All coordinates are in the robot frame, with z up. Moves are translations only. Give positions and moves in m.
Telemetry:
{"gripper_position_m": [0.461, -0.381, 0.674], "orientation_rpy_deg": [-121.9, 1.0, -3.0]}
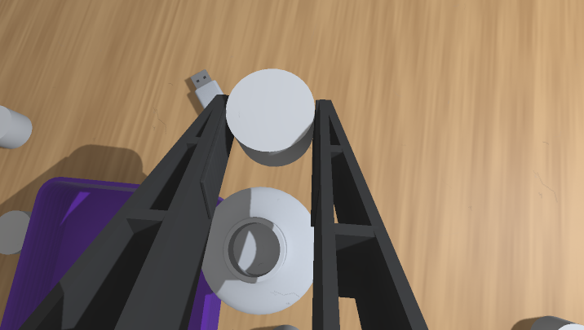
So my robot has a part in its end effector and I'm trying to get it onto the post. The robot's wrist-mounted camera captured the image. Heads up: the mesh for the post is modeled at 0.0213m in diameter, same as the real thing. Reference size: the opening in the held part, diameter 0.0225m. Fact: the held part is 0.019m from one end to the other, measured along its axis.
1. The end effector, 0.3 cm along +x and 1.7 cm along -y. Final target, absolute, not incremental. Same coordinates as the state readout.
[0.464, -0.398, 0.674]
